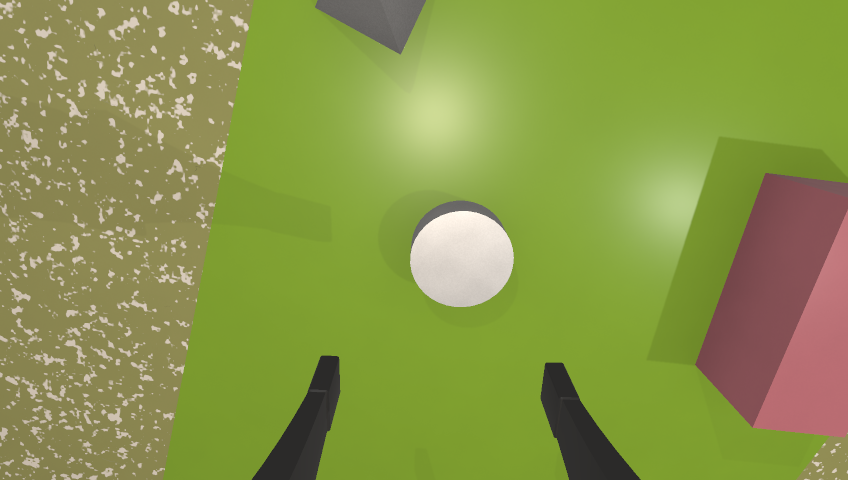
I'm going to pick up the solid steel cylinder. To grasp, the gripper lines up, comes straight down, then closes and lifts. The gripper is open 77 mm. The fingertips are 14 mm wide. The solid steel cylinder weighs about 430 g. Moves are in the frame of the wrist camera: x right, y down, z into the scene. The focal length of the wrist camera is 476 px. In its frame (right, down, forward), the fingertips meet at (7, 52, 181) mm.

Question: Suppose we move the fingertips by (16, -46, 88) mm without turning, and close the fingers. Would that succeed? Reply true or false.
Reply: true
